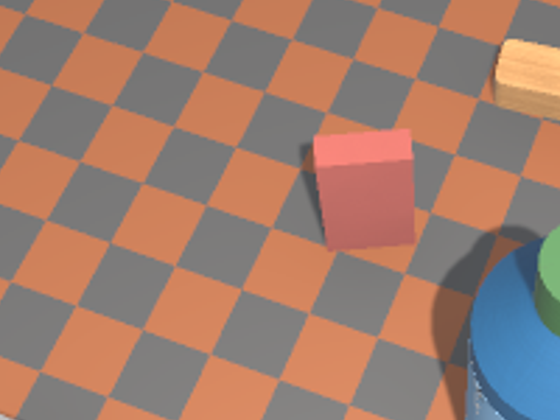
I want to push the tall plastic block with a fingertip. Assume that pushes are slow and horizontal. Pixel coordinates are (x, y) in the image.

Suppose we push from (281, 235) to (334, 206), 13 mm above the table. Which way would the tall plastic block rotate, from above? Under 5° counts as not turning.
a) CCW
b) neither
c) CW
c
